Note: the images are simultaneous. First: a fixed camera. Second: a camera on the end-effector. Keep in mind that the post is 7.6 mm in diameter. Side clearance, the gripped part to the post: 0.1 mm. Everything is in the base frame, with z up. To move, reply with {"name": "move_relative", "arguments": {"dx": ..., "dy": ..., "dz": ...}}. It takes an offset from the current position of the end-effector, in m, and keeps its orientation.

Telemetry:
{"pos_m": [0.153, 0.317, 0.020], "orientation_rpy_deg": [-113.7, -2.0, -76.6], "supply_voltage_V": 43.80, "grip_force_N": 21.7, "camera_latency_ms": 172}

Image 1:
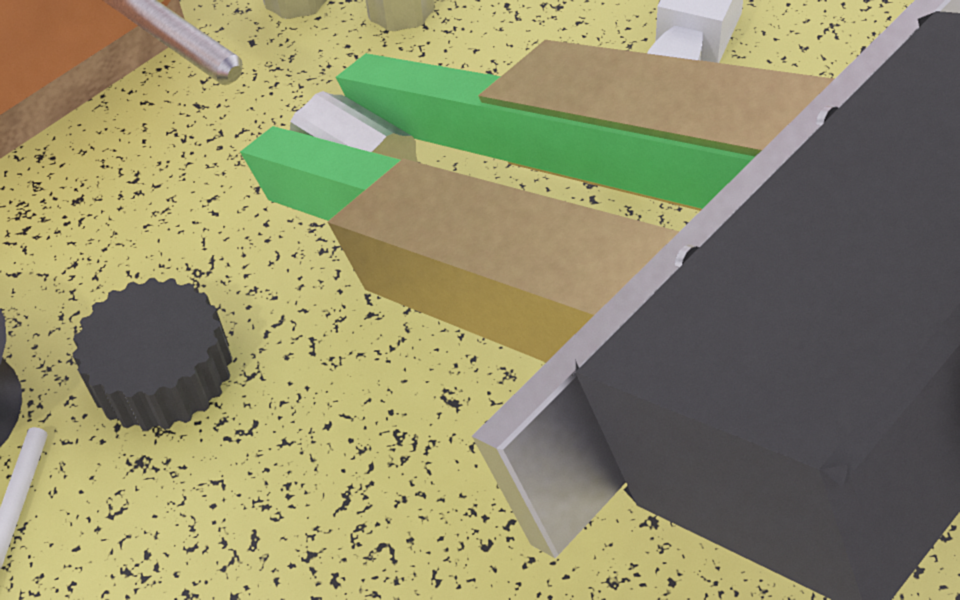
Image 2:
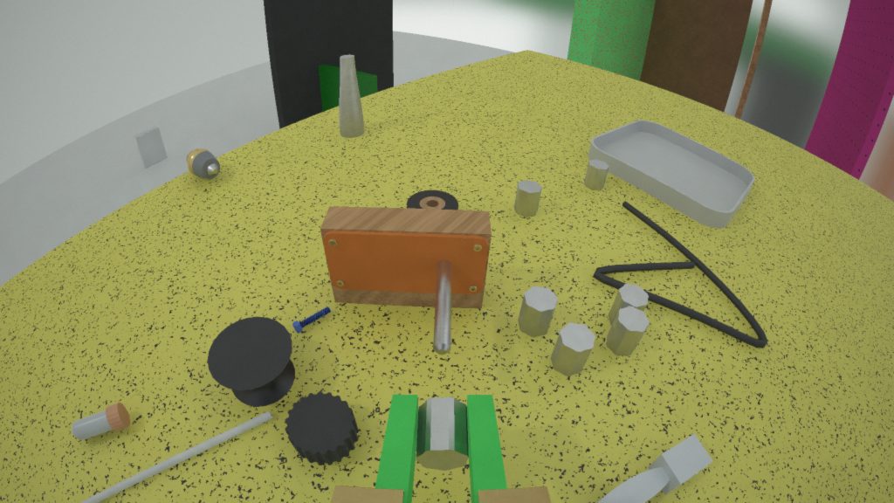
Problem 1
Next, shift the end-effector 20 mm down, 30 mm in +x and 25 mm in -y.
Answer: {"name": "move_relative", "arguments": {"dx": 0.030, "dy": -0.025, "dz": -0.020}}
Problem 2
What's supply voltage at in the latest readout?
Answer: 43.80 V
